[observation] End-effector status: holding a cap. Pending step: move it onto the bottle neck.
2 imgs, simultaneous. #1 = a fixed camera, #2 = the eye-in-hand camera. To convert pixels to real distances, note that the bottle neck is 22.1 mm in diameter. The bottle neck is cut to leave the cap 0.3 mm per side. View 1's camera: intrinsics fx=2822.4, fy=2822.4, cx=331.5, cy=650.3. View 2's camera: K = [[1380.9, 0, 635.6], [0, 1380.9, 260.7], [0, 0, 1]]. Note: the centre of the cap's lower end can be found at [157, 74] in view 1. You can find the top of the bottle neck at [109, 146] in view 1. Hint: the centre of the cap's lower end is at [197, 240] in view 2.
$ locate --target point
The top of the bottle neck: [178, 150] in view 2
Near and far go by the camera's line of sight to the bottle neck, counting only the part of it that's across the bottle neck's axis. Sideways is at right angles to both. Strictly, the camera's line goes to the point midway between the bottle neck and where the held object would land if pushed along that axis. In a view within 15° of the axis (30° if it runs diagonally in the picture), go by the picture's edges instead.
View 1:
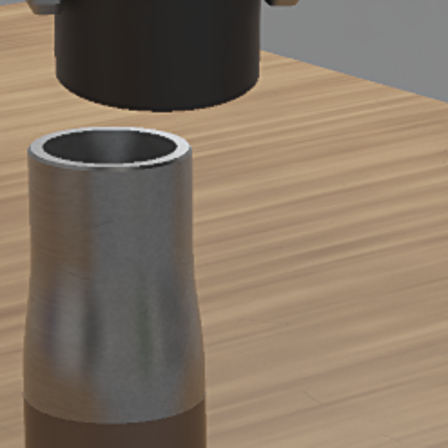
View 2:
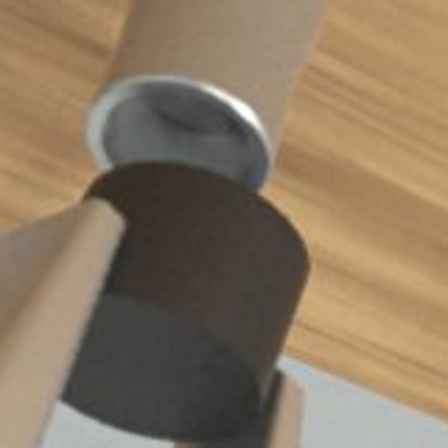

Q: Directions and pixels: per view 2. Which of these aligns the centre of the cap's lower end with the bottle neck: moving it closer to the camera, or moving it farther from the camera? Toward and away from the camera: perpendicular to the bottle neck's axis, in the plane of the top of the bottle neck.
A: Closer
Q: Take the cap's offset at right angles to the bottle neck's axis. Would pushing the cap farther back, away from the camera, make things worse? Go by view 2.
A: Yes
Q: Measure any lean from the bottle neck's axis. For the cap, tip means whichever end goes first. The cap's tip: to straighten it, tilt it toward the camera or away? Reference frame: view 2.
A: Away, by 6°.
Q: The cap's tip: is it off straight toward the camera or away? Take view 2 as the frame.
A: Toward, by 6°.
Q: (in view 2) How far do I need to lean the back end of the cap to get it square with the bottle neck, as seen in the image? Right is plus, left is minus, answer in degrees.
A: 5°
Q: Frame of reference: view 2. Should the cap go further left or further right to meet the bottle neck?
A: left
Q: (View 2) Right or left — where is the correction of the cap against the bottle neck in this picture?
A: Left
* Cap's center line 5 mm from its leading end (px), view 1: [157, 38]
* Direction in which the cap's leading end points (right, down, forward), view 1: [-0.04, 0.84, 0.54]
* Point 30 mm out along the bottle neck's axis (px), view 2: [114, 340]
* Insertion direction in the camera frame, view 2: [0.00, -0.72, 0.69]
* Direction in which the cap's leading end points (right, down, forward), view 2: [0.12, -0.75, 0.65]
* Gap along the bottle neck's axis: 9.4 mm
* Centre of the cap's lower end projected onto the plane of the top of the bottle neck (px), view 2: [214, 186]
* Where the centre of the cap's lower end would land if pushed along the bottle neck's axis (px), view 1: [158, 143]
